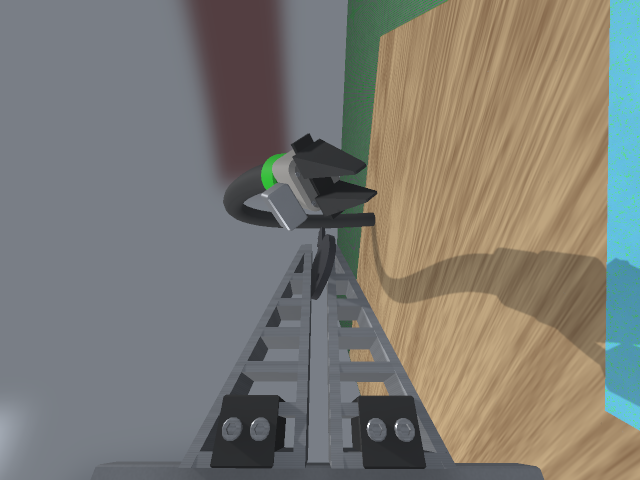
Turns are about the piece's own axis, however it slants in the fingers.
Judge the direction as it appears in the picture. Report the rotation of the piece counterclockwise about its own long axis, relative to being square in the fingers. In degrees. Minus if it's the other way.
-20
